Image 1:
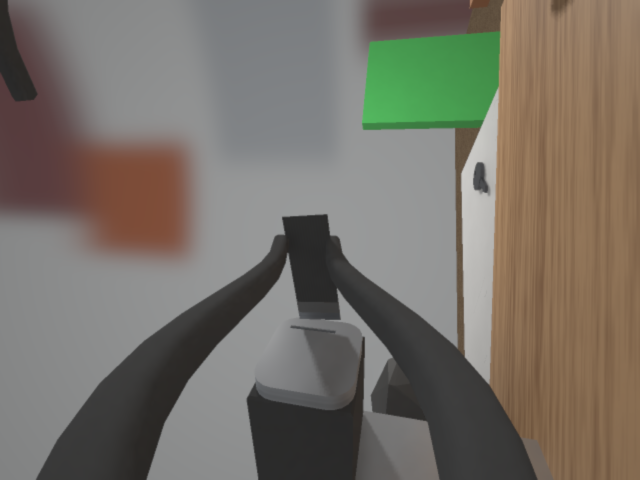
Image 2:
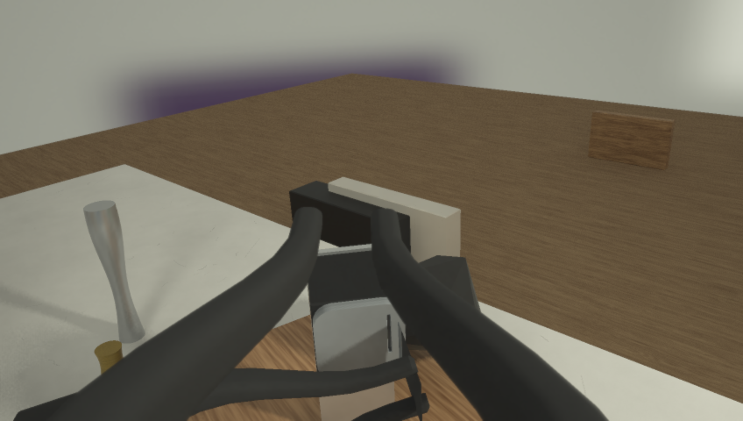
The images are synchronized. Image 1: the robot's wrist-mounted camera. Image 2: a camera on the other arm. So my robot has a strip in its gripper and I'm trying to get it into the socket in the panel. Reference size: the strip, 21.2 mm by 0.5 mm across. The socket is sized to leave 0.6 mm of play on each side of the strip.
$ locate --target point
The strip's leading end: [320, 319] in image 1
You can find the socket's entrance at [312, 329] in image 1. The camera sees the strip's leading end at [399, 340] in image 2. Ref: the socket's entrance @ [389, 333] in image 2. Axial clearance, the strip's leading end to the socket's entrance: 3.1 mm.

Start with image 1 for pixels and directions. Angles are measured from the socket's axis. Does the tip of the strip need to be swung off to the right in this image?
No.

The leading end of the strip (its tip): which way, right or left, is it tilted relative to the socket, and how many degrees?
Right, 6°

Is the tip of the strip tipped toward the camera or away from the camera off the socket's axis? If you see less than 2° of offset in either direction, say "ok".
ok

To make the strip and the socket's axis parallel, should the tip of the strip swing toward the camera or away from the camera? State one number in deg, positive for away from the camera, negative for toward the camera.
1
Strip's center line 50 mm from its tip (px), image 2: [419, 400]
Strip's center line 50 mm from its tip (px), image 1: [305, 224]
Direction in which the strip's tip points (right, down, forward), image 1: [0.13, 0.93, 0.33]
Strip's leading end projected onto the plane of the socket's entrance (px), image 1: [320, 324]

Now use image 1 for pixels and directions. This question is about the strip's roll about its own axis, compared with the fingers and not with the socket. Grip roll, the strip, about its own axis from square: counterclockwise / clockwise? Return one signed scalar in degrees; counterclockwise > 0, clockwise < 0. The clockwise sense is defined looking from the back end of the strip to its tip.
-15

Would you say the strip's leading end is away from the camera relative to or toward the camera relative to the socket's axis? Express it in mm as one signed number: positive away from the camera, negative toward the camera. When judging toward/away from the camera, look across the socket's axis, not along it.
3.5
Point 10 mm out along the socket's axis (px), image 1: [312, 311]

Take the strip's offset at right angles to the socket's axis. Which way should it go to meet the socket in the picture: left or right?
Left

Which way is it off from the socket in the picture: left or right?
Right
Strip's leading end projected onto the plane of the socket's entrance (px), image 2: [397, 337]
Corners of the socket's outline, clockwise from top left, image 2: [386, 315], [390, 314], [391, 351], [388, 352]
